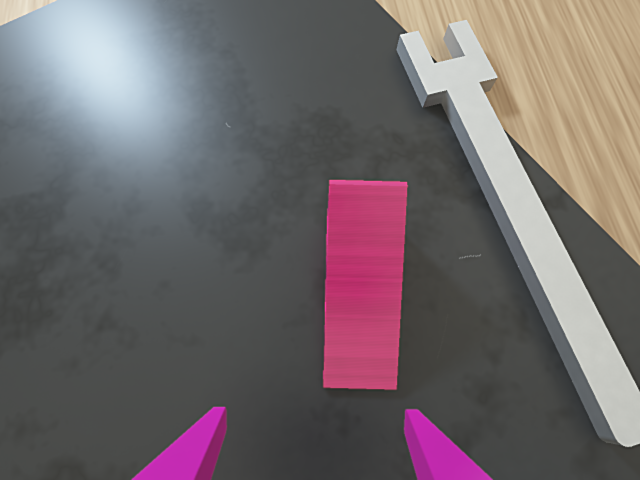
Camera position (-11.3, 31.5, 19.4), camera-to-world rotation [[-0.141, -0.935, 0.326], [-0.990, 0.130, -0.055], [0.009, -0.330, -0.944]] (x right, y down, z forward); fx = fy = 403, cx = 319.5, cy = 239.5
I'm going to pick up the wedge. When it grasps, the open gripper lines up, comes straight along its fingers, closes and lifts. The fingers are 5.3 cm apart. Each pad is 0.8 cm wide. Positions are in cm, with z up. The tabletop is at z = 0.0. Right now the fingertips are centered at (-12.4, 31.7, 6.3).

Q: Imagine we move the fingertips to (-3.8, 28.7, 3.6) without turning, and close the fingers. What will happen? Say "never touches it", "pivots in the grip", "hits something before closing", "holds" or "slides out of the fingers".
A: holds

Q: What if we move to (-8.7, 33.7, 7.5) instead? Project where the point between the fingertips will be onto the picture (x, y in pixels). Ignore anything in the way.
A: (230, 297)

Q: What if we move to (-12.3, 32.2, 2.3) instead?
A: (302, 408)

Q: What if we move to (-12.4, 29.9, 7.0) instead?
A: (376, 410)
